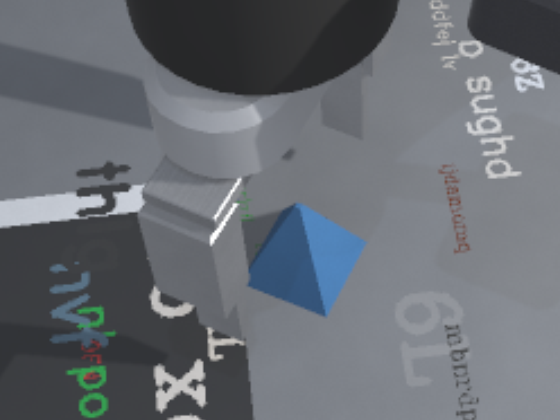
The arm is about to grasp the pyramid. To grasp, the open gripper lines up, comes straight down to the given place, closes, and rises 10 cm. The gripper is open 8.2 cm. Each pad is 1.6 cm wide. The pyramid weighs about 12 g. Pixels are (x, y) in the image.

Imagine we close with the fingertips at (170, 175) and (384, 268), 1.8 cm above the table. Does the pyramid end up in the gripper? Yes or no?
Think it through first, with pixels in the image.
Way in: clear.
The fingers overlap it by 1.7 cm from their tips.
Width at the pads: 1.5 cm
Once gripped, the pads press on it about 25° from head-on.
Weight: about 12 g
Center of mass: (302, 248), 0.1 cm horizontally from the middle of where it's gripped
The pads can hold that.
Answer: Yes
